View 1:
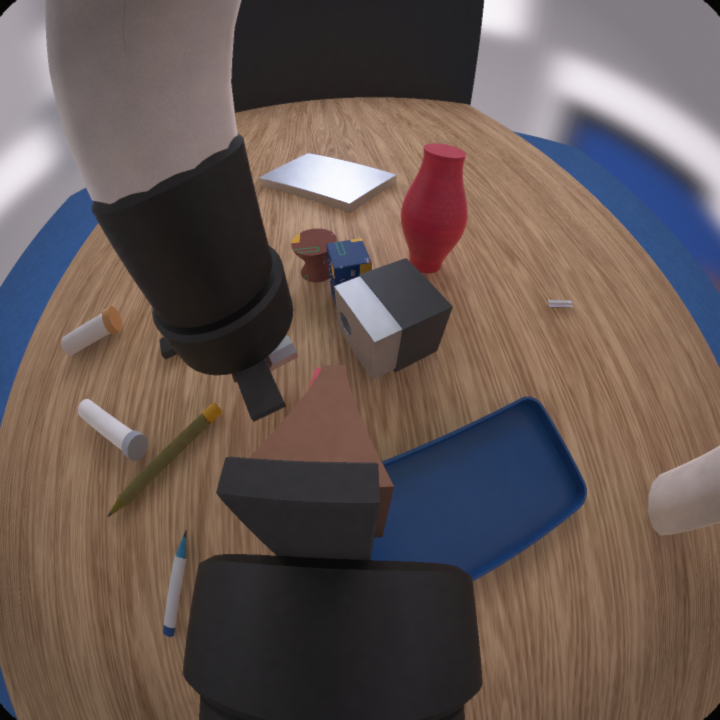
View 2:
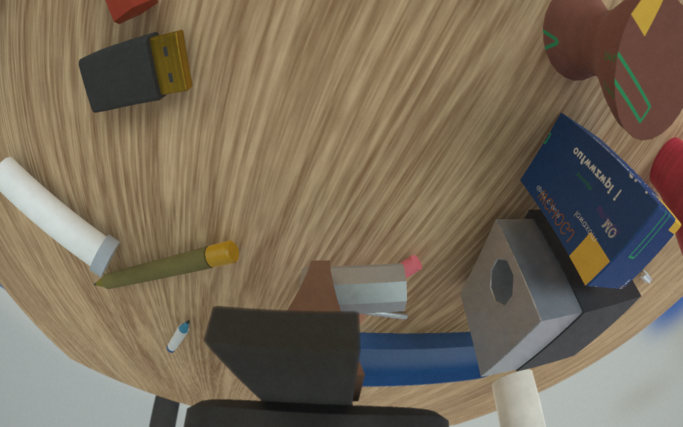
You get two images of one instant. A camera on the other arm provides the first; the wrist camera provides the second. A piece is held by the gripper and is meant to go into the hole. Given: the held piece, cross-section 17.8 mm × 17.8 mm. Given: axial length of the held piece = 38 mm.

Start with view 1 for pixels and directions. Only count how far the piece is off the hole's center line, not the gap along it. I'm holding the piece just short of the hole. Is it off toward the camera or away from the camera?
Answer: It's off away from the camera.
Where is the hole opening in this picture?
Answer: (345,324)
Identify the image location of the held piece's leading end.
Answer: (292,346)
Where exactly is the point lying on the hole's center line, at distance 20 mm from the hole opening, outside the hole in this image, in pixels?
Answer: (322,334)
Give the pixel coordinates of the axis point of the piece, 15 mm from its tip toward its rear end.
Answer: (275,355)
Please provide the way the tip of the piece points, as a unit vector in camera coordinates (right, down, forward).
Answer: [0.84, -0.46, 0.28]
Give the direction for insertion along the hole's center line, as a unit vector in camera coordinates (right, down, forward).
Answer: [0.87, -0.42, 0.25]
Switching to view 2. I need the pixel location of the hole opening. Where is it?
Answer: (500,282)
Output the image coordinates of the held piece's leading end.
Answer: (402,286)
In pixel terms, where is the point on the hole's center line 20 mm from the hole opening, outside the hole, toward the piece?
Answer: (459,285)
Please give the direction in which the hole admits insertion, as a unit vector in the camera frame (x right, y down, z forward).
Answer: [1.00, 0.00, 0.00]
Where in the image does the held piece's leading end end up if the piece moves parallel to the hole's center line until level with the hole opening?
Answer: (501,280)
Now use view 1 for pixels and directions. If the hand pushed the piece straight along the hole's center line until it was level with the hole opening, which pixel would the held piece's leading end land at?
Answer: (344,323)
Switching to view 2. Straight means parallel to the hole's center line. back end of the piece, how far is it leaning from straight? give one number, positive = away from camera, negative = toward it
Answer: +3°
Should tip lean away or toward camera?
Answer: away
